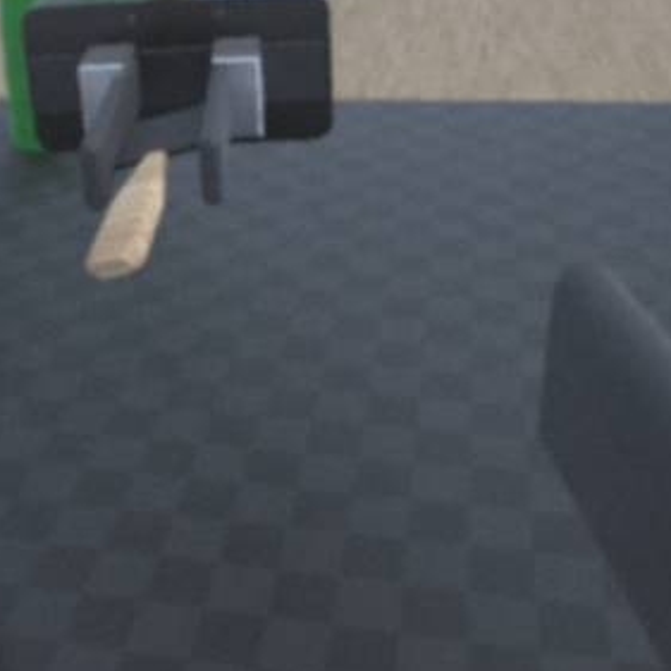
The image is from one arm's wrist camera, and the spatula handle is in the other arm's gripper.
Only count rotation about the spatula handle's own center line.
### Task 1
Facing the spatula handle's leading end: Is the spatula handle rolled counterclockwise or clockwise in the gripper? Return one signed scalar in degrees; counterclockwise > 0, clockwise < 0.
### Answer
13

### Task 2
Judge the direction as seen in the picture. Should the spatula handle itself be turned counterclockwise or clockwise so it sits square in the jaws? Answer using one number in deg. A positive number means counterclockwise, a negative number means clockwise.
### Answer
-13

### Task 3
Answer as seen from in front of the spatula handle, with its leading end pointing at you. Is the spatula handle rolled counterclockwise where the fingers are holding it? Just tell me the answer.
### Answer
yes
